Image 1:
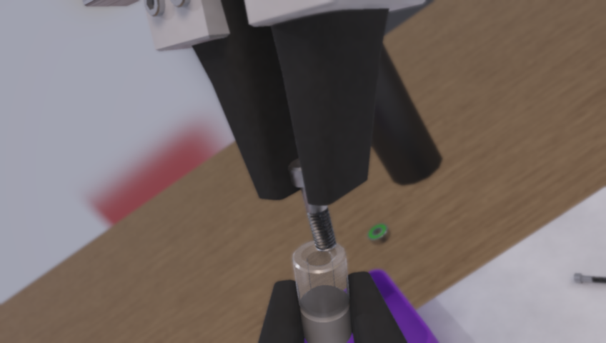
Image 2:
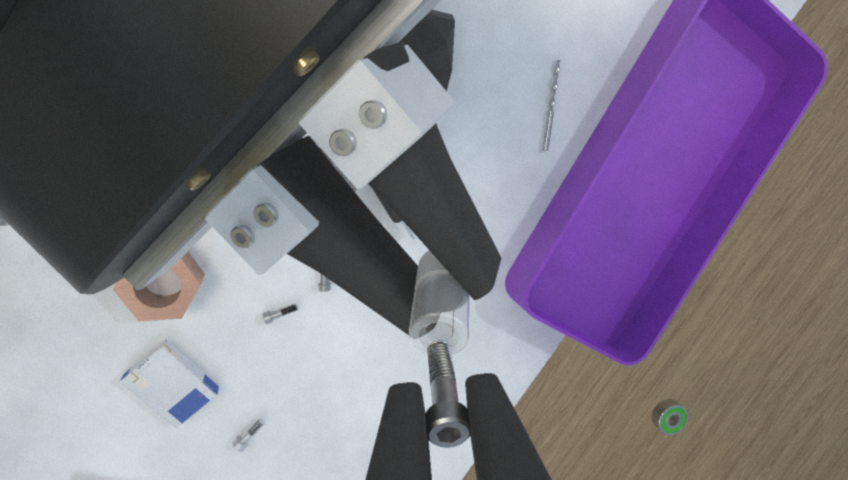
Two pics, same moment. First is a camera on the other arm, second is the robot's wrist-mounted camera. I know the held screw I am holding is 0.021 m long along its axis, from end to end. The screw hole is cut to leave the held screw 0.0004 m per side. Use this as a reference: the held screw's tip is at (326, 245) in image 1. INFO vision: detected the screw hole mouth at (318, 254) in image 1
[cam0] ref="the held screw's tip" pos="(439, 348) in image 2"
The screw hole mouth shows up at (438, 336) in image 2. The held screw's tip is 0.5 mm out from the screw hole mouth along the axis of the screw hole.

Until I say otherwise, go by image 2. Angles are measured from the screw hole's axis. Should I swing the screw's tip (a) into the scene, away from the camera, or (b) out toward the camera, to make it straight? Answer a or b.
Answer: b
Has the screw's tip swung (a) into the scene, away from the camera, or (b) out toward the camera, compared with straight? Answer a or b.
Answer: a
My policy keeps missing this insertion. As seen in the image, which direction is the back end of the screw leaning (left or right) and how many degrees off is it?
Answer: Right, 8 degrees
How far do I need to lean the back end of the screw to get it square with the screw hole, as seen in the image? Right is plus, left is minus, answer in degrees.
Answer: -8°
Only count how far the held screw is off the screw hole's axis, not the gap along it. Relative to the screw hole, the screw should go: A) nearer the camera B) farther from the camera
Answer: A
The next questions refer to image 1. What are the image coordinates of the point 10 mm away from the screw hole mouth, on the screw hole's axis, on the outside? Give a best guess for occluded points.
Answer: (314, 215)
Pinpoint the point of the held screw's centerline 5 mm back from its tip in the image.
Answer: (321, 226)
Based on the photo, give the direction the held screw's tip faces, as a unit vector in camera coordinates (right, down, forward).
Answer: [0.23, 0.91, 0.33]
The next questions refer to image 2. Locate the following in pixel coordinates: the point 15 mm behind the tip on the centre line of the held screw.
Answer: (445, 408)
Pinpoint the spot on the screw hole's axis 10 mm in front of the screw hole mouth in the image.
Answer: (435, 375)
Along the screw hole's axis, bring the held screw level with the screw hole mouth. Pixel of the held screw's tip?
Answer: (439, 347)
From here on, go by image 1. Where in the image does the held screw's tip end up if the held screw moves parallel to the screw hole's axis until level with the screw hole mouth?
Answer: (326, 247)
